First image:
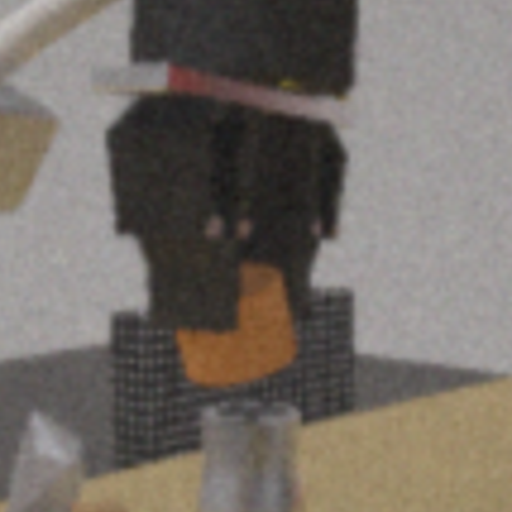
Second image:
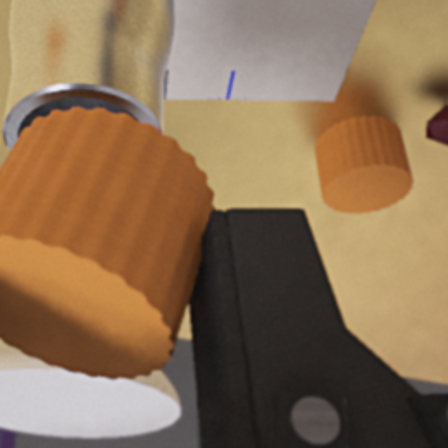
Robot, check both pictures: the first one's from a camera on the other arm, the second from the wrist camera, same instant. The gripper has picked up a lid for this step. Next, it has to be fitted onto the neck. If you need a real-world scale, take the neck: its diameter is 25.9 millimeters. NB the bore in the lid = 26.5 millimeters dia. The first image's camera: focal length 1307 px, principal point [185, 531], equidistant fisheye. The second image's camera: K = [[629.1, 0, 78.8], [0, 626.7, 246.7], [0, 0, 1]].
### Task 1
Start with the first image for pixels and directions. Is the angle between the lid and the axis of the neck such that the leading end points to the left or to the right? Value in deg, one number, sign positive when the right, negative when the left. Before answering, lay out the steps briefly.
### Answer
Leading end at [241, 360]
10 mm back along its center line: [233, 326]
If it were straight, that would be at [241, 324]
The difference has a component of 8.0 px to the left
At about 3.73 px/mm, that's 8.0 / 3.73 = 2.1 mm
Its tail end leans asin(2.1 / 10) = 12° that way, so its leading end points to the right
Final answer: 12
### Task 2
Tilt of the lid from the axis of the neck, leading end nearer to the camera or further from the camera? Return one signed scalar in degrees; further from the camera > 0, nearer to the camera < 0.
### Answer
12
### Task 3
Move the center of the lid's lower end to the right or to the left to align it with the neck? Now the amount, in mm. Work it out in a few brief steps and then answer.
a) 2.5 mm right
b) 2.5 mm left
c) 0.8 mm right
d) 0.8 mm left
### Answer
Leading end at [241, 360], neck at [251, 411]
Gap along the axis ≈ 12.8 mm
Pushed straight on, it lands at [242, 407]
Its miss has a component of 9.3 px to the left
Scale that way ≈ 3.71 px/mm
Offset = 9.3 / 3.71 = 2.5 mm
Final answer: a
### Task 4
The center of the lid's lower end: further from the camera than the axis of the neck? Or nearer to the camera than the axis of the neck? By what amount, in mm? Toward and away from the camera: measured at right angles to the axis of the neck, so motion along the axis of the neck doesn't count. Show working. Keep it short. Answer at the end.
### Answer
The first image: leading end at [241, 360], neck at [251, 411]
The second image: leading end at [110, 191], neck at [82, 143]
Let g be the gap along the axis, d the offset away from the first image's camera, and s the offset to the right in the first image
s ≈ -2.5 mm
In the first image it looks 13.9 mm out along the axis: 0.98 g + 0.2 d = 13.9
In the second image it looks 4.6 mm across the axis (right is positive): 0.87 d + 0.49 s = 4.6
Solving: g = 12.8 mm, d = 6.7 mm
Final answer: further, 6.7 mm
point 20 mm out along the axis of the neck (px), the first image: [251, 337]
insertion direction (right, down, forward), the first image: [0.01, 0.96, 0.29]
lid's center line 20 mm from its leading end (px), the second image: [60, 303]
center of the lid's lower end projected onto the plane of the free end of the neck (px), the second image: [114, 123]
